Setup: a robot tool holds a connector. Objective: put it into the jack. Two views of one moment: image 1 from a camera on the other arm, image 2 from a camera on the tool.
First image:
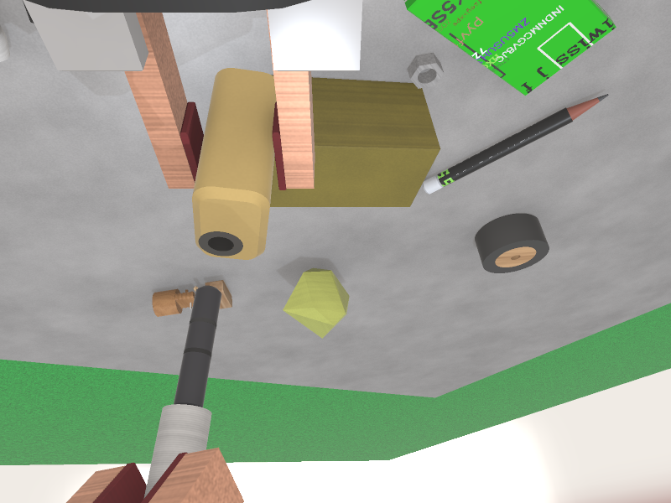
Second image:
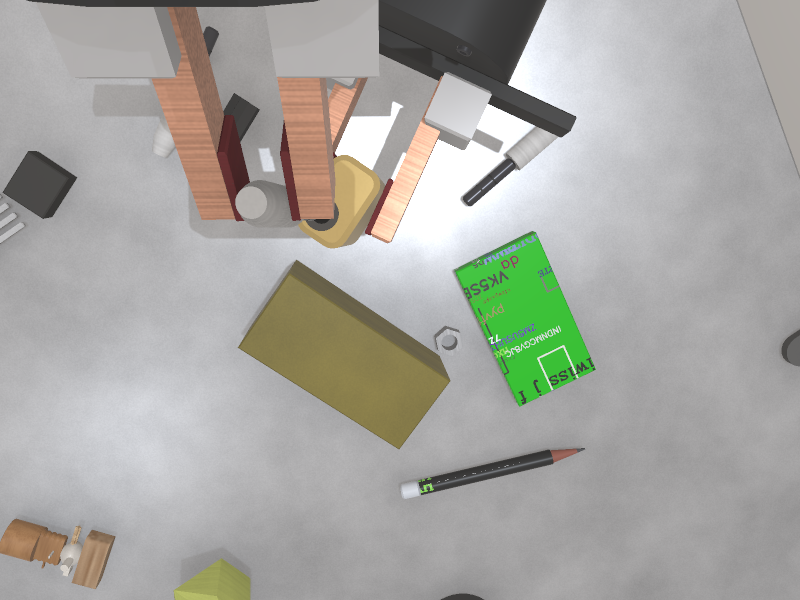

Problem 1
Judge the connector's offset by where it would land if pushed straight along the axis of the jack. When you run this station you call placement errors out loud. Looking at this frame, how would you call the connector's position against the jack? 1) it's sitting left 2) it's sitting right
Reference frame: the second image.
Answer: 1
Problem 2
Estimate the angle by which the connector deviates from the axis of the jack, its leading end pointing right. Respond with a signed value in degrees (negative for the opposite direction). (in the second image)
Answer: 2
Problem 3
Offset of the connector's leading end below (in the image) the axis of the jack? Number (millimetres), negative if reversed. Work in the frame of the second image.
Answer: -0.6
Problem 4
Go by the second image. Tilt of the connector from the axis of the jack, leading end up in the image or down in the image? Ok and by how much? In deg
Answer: 0 degrees
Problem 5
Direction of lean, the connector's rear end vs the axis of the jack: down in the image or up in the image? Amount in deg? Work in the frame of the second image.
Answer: 0 degrees
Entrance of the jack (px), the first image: (220, 244)
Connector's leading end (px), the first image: (209, 289)
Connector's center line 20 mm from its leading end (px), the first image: (195, 367)
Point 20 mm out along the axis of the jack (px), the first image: (210, 313)
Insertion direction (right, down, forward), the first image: [0.01, -0.84, 0.55]
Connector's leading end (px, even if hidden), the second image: (311, 210)
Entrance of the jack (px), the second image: (321, 213)
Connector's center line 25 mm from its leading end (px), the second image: (292, 208)
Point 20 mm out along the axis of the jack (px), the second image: (310, 211)
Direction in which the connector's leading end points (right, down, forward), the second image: [0.07, -0.11, 0.99]
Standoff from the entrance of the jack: 13.7 mm
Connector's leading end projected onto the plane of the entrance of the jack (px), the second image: (318, 211)
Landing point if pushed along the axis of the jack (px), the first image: (216, 243)
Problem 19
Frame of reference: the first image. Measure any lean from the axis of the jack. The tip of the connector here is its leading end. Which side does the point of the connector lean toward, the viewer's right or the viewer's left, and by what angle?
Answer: The viewer's right, 2°
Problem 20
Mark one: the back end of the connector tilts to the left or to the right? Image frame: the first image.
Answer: left
